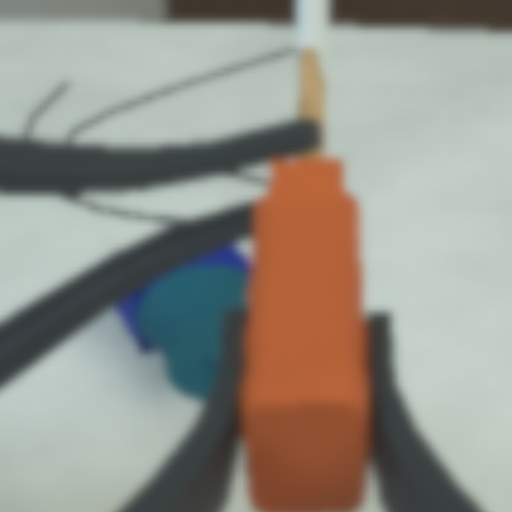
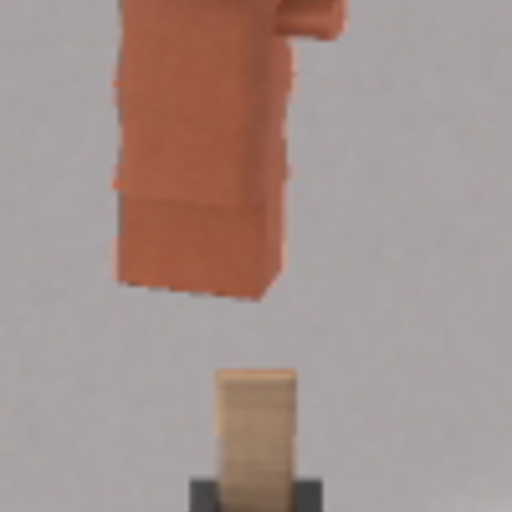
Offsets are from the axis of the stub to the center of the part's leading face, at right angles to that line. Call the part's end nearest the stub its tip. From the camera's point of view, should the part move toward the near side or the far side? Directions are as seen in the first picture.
Toward the far side.
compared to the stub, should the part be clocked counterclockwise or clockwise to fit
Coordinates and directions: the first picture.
counterclockwise
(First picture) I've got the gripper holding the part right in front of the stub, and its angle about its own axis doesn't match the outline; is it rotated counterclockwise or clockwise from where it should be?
It's rotated 14° clockwise from where it should be.
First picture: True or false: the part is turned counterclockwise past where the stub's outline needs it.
False
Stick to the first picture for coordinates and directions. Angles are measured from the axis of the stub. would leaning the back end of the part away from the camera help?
no
